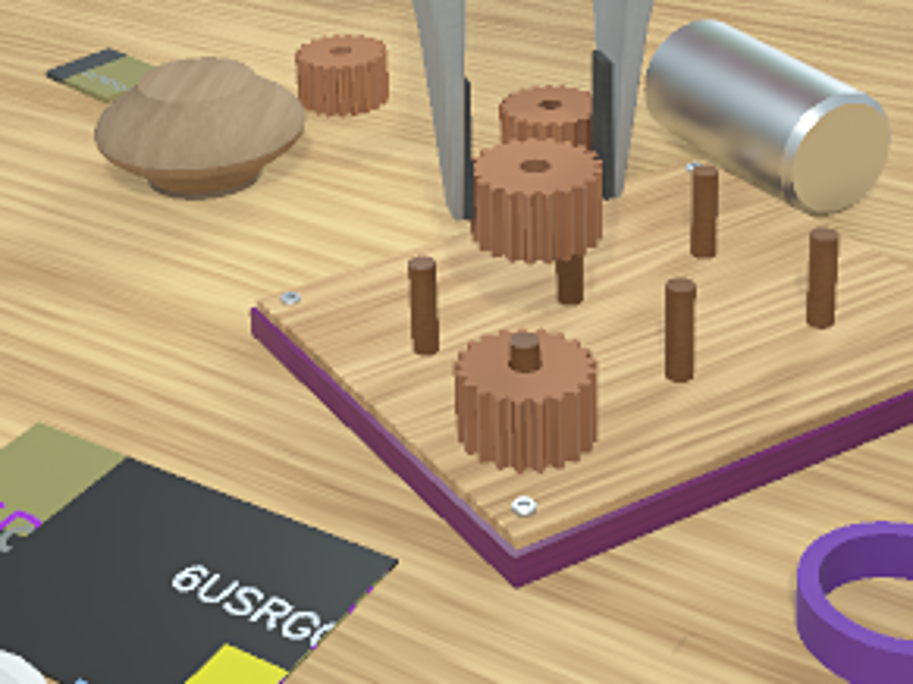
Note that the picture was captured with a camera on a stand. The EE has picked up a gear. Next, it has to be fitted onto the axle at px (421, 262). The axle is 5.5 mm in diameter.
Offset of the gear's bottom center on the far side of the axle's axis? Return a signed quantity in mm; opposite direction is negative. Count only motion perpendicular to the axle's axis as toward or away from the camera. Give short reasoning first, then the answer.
Bottom at (536,233), axle at (421,262)
Gap along the axis ≈ 3.7 mm
Pushed straight on, it lands at (536,249)
Its miss has a component of 10.2 px further from the camera
Scale that way ≈ 2.44 px/mm
Offset = 10.2 / 2.44 = 4.2 mm
Answer: 4.2

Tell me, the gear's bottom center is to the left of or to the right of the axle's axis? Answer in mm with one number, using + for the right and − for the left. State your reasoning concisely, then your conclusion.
Bottom at (536,233), axle at (421,262)
Gap along the axis ≈ 3.7 mm
Pushed straight on, it lands at (536,249)
Its miss has a component of 115.3 px to the right
Scale that way ≈ 5.13 px/mm
Offset = 115.3 / 5.13 = 22.5 mm
Answer: 22.5

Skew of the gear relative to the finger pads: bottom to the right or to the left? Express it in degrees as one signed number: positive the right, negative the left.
0

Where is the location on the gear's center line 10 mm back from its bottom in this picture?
(535,187)

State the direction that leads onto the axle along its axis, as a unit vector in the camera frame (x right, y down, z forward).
[0.08, 0.92, 0.39]

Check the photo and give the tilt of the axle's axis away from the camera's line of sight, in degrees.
61

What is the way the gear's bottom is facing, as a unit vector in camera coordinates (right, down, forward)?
[0.08, 0.92, 0.39]

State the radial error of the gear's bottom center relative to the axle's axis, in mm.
22.9
